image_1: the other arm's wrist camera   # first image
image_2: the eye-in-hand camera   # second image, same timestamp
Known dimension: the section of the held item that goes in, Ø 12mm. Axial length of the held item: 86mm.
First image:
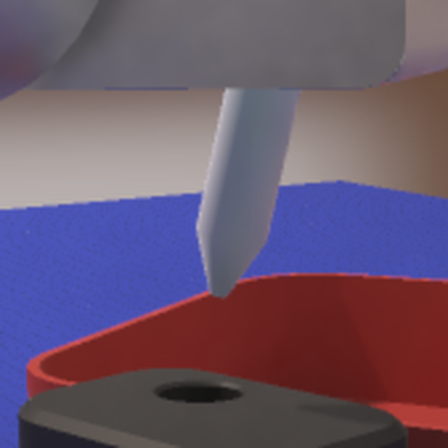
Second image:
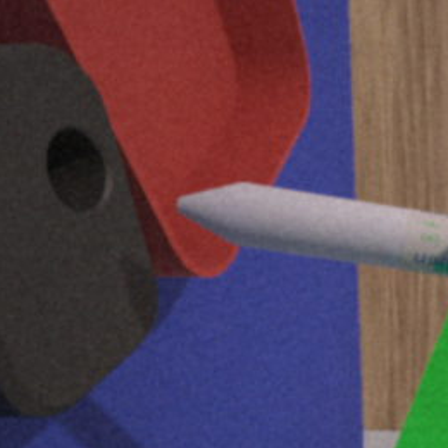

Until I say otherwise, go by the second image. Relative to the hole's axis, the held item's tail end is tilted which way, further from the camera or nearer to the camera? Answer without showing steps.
further

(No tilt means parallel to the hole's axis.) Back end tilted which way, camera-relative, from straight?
Away from the camera.

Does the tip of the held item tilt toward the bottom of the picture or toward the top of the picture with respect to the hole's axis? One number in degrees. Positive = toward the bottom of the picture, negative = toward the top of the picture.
-10
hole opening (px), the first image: [200, 391]
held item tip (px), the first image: [218, 294]
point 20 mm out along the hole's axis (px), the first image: [198, 279]
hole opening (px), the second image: [81, 171]
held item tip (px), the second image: [180, 205]
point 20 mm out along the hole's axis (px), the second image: [185, 169]
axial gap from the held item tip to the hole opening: 18.3 mm
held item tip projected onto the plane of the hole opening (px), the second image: [86, 206]
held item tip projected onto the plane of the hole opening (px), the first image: [219, 398]
